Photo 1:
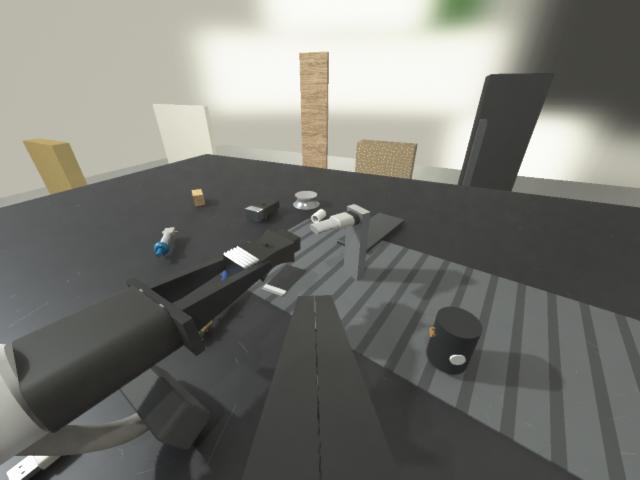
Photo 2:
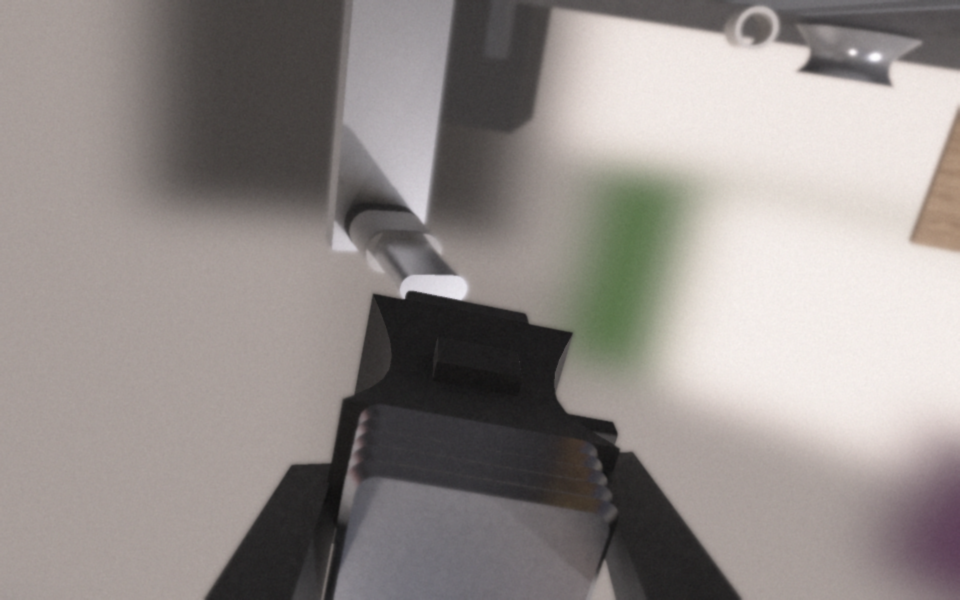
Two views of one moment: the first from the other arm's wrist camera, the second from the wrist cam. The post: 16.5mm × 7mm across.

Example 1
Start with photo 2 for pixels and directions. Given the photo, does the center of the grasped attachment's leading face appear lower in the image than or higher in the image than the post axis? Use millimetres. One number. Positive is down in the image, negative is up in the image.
-2
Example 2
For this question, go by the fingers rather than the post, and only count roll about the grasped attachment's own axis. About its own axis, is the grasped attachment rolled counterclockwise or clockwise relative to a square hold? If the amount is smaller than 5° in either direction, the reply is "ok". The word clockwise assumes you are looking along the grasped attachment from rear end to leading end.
clockwise
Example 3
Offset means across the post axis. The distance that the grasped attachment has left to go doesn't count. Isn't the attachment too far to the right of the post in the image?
No
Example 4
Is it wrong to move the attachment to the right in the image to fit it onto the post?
No
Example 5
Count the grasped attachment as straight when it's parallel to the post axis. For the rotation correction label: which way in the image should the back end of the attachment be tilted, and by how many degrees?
Right, 18°
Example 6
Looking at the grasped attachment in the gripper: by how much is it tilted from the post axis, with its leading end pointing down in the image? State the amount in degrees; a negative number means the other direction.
3
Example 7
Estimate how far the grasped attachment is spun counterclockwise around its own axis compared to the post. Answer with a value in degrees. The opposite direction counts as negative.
-4
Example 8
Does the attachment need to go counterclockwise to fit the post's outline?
Yes
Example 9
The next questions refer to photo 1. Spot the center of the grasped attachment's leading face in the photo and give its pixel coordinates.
[291, 239]
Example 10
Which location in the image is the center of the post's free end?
[313, 229]
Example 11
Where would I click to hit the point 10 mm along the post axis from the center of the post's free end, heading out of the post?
[305, 231]
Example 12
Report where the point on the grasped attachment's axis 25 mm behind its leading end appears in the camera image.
[272, 249]
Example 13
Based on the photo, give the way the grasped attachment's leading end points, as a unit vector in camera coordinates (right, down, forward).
[0.62, -0.39, 0.68]
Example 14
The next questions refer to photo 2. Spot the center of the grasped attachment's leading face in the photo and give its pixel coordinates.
[460, 335]
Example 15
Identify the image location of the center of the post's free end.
[434, 289]
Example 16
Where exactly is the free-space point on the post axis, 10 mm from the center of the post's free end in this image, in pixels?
[447, 305]
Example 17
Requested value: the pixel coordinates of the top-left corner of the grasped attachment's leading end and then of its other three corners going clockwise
[406, 288], [529, 312], [511, 379], [392, 357]
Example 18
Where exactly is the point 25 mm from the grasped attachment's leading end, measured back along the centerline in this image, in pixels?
[462, 394]
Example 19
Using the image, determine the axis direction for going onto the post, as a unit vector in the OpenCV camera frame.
[-0.35, -0.38, 0.86]
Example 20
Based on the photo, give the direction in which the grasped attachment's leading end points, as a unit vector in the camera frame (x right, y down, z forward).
[-0.04, -0.36, 0.93]
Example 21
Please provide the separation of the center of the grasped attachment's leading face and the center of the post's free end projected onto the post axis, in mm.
28
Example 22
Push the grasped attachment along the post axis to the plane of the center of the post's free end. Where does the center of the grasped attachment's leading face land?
[420, 284]
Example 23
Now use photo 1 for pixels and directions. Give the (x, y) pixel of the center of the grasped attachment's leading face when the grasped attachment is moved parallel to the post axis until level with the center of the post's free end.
[315, 231]
